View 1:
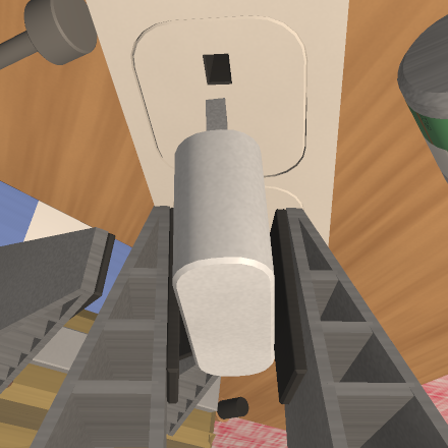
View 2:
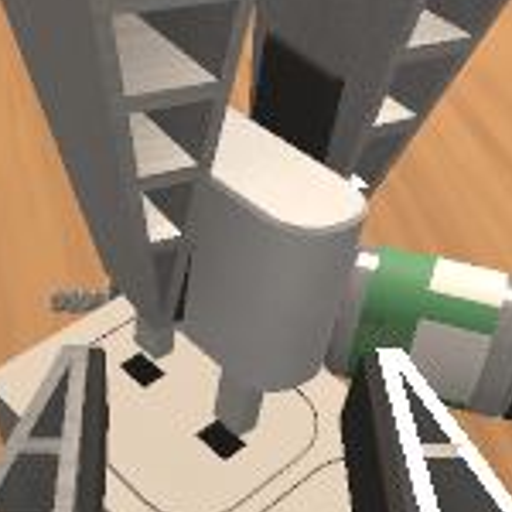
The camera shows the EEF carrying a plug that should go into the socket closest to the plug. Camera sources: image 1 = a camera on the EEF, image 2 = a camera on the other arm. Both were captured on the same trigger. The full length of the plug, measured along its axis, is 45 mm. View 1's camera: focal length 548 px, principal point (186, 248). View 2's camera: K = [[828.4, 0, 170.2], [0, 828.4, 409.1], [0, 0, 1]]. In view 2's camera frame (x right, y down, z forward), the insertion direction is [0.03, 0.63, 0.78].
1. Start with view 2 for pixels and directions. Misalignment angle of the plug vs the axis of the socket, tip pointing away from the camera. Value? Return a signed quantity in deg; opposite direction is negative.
-5

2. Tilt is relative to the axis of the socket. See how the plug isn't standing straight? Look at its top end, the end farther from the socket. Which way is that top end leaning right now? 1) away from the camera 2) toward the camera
1

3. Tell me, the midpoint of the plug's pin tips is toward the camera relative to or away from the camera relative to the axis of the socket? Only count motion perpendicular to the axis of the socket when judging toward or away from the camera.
Toward

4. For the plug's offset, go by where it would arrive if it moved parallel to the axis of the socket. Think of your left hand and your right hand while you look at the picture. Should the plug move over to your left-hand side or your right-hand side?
It should move over to the left-hand side.

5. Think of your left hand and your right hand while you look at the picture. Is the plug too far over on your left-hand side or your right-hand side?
It's too far over on the right-hand side.

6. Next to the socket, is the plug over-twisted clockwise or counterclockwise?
clockwise

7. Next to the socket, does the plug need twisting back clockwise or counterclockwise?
counterclockwise

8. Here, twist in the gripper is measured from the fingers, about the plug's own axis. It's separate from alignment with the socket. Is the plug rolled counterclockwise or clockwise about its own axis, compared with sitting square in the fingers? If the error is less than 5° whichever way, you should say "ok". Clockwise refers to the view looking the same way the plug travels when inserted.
Counterclockwise

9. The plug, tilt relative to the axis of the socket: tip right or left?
Left

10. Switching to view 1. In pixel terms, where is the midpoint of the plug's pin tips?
(220, 147)

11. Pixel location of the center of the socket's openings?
(223, 109)

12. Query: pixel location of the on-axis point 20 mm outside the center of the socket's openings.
(212, 176)

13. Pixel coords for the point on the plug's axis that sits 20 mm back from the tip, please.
(224, 217)

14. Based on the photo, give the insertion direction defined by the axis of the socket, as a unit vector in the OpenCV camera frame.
[0.14, -0.83, 0.54]

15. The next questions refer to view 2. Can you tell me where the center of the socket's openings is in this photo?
(180, 403)

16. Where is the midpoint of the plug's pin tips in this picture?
(191, 384)

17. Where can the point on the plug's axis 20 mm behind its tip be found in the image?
(205, 292)

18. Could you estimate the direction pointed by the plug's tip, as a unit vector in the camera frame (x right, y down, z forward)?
[-0.09, 0.69, 0.71]

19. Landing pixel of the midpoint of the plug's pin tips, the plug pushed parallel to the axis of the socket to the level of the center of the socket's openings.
(192, 414)

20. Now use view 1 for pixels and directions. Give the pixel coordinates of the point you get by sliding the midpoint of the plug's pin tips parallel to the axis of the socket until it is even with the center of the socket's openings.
(224, 121)
